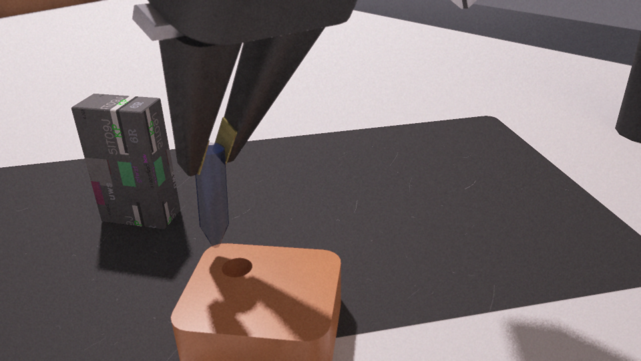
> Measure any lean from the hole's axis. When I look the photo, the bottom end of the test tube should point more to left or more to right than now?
right
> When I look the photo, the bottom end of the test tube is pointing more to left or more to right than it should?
left
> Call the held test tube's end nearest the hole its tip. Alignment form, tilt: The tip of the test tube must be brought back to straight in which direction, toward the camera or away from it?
The tip must be brought back 2.7° away from the camera.
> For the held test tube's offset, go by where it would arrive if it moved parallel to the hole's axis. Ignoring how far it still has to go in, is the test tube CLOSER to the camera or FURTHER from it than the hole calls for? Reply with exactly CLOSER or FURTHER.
FURTHER
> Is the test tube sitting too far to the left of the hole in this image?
Yes
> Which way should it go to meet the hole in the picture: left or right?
Right
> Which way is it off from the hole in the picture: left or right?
Left
